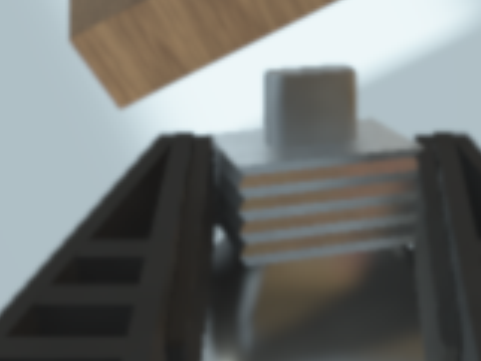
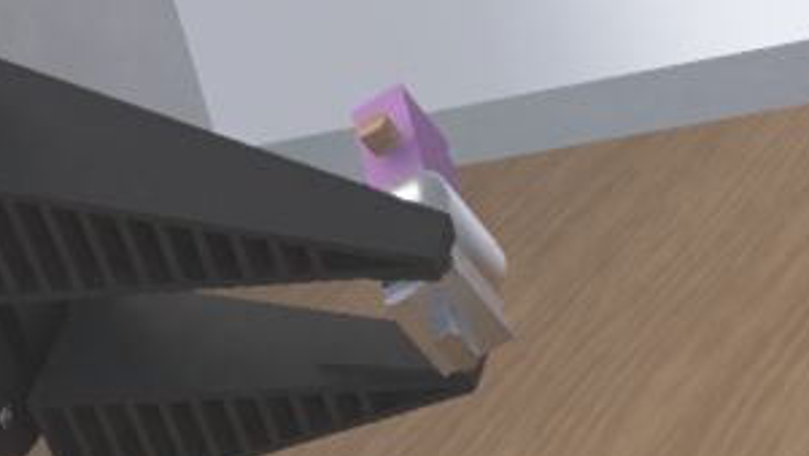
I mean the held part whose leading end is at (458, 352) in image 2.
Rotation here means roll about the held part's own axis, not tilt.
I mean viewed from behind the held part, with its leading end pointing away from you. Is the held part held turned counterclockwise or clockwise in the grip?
clockwise

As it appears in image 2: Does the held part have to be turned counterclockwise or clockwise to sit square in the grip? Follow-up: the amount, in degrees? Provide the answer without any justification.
18 degrees clockwise
